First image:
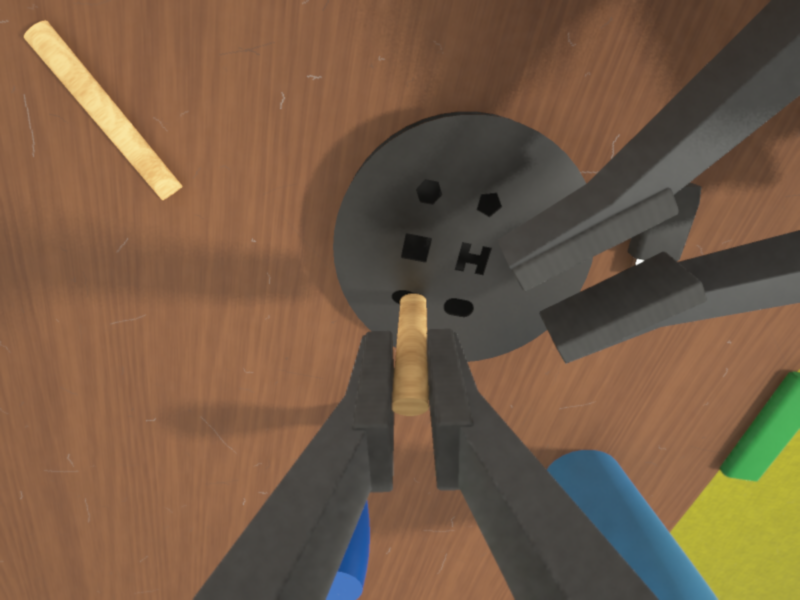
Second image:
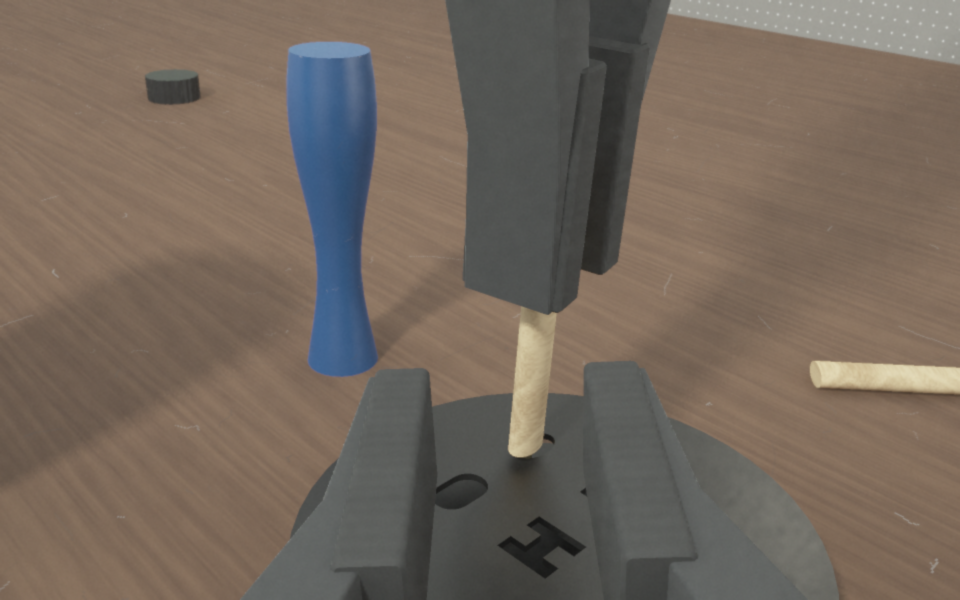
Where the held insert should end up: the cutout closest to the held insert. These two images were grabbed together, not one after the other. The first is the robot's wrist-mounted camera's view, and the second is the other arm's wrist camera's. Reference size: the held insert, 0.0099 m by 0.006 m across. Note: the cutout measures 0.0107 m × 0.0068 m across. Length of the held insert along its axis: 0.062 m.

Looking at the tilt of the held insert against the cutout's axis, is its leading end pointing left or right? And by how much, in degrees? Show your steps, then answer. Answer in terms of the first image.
Leading end at x=413, y=301
50 mm back along its center line: x=410, y=379
If it were straight, that would be at x=416, y=380
The difference has a component of 5.7 px left
At about 3.48 px/mm, that's 5.7 / 3.48 = 1.6 mm
Its rear end leans asin(1.6 / 50) = 2° that way, so its leading end points right
Final answer: 2 degrees right
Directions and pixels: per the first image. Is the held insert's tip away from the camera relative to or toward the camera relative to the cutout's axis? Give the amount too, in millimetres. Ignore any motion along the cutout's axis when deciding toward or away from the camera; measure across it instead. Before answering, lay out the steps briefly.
The first image: leading end at x=413, y=301, cutout at x=404, y=297
The second image: leading end at x=525, y=444, cutout at x=534, y=445
Let g be the gap along the axis, d the offset away from the first image's camera, and s the offset to the right in the first image
s ≈ 3.3 mm
In the first image it looks 1.2 mm out along the axis: 0.45 g + 0.89 d - 0.02 s = 1.2
In the second image it looks 0.1 mm out along the axis: 0.81 g + 0.26 d - 0.53 s = 0.1
Solving: g = 2.2 mm, d = 0.3 mm
Final answer: 0.3 mm away
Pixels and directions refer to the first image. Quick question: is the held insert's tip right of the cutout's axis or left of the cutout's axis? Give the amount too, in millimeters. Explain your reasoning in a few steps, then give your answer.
Leading end at x=413, y=301, cutout at x=404, y=297
Gap along the axis ≈ 2.1 mm
Pushed straight in, it lands at x=413, y=298
Its miss has a component of 8.4 px right
Scale that way ≈ 2.54 px/mm
Offset = 8.4 / 2.54 = 3.3 mm
Final answer: 3.3 mm right
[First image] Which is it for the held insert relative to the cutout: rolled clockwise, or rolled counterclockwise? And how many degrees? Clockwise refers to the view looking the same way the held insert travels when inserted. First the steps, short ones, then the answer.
Across its leading end, its midline runs from x=400, y=301 to x=425, y=300
Matched to the cutout, that would run from x=401, y=298 to x=425, y=303
So it's rolled about 14° counterclockwise
Final answer: 14 degrees counterclockwise
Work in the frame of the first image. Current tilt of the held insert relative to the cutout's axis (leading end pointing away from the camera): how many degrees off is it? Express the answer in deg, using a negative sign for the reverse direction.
1
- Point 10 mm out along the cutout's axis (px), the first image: x=404, y=310
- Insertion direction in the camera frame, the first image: [0.01, -0.46, 0.89]
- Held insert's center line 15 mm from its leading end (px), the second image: x=531, y=382
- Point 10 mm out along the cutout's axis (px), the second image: x=537, y=405
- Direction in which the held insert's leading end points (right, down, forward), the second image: [-0.06, 0.90, 0.44]
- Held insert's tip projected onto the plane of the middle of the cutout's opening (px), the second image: x=525, y=452
